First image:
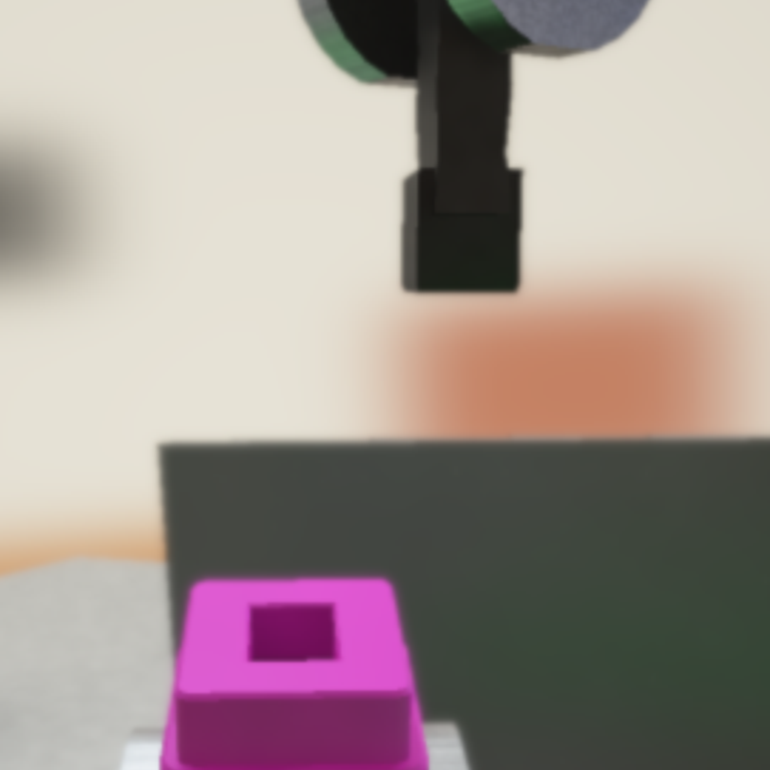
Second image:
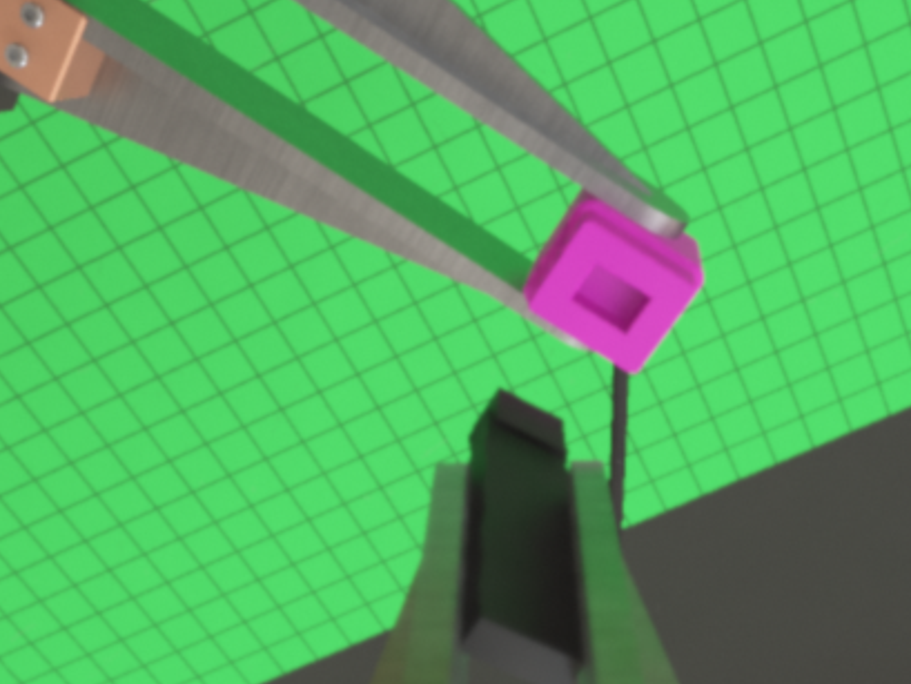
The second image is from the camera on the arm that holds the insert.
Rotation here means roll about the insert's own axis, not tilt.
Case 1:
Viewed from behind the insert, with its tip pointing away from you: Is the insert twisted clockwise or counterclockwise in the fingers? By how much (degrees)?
clockwise, 31 degrees
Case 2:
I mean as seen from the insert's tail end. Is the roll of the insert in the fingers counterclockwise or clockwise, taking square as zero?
clockwise
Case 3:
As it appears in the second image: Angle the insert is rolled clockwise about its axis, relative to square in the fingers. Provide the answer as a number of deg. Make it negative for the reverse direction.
31
